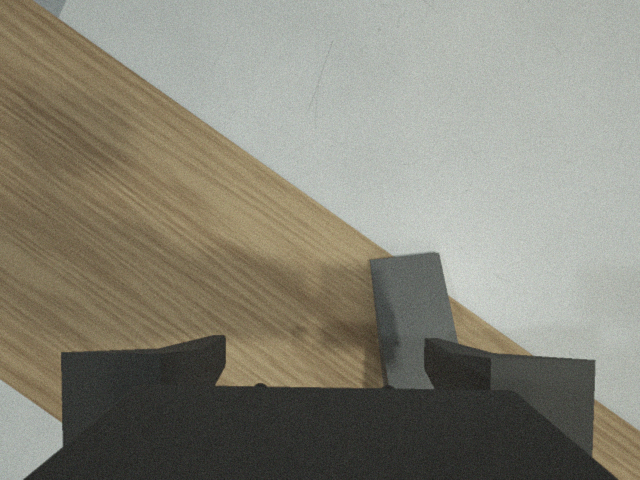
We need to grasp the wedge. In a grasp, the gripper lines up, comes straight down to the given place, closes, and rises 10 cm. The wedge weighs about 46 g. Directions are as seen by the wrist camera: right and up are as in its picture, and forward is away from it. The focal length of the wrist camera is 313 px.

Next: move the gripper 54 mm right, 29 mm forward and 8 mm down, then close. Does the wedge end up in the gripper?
Yes

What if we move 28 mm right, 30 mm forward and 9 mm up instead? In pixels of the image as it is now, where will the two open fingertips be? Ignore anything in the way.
(291, 315) and (456, 317)

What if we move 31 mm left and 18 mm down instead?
(160, 389) and (358, 392)
